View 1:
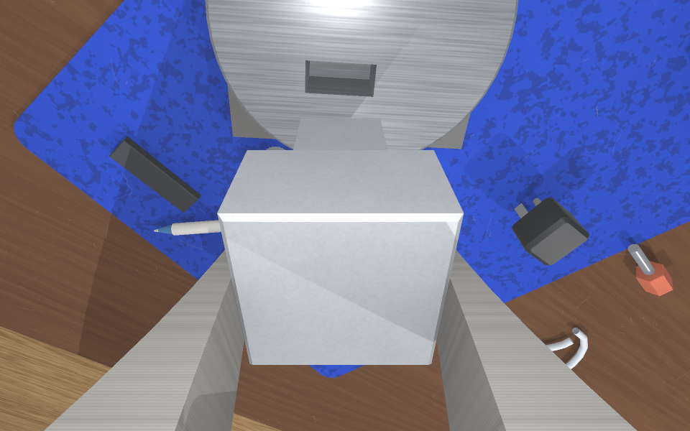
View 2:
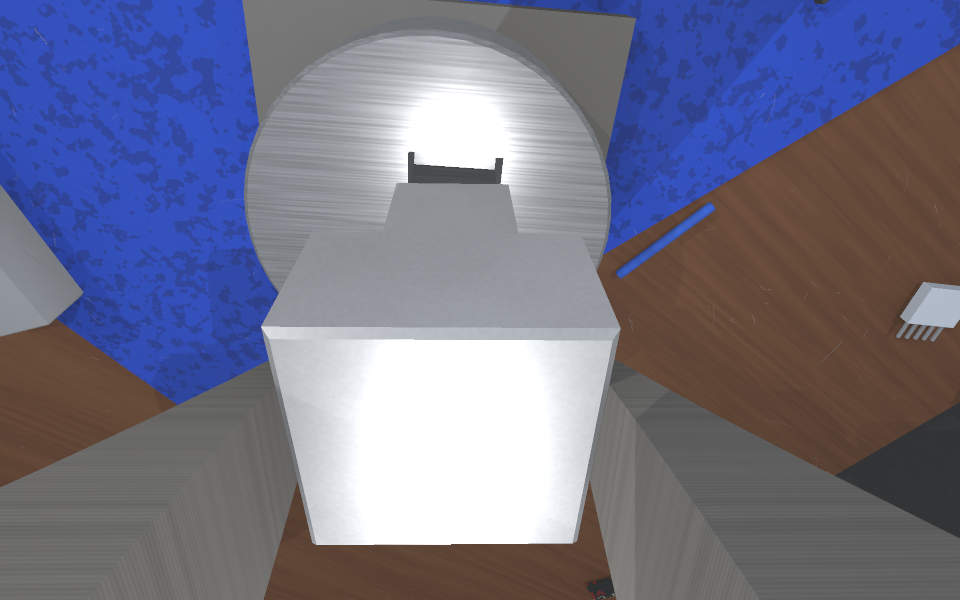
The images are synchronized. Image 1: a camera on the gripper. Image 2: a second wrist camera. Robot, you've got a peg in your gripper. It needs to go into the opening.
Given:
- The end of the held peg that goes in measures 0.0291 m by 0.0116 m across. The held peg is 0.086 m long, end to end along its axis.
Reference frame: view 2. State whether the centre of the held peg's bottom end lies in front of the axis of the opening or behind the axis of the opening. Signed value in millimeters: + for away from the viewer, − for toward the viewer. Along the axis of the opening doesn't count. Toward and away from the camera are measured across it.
-8.1
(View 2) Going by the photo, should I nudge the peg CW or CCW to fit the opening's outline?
Nudge it 3° CW.
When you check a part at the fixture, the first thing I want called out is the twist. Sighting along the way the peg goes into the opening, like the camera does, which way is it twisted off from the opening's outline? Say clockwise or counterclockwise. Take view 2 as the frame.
counterclockwise
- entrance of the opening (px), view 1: [340, 79]
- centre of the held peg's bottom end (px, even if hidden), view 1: [340, 131]
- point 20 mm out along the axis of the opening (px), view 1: [340, 92]
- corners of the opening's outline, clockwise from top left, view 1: [305, 60], [376, 64], [373, 96], [305, 92]
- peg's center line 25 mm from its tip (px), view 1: [340, 161]
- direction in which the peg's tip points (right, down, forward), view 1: [0.00, -0.56, 0.83]
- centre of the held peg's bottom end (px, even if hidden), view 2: [452, 202]
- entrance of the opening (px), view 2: [454, 175]
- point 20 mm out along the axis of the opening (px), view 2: [454, 197]
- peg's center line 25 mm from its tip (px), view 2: [451, 245]
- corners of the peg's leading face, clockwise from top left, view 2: [401, 185], [503, 186], [501, 218], [403, 218]
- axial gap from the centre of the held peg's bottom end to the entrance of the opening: 43.4 mm
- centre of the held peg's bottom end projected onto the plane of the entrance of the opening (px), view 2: [454, 152]
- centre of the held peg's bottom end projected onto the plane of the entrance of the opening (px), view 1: [340, 96]
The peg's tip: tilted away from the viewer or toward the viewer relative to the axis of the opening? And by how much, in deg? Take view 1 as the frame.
0°
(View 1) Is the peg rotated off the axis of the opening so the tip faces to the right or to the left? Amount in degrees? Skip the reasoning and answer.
0°
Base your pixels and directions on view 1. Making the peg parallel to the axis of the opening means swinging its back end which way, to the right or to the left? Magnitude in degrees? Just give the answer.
0°
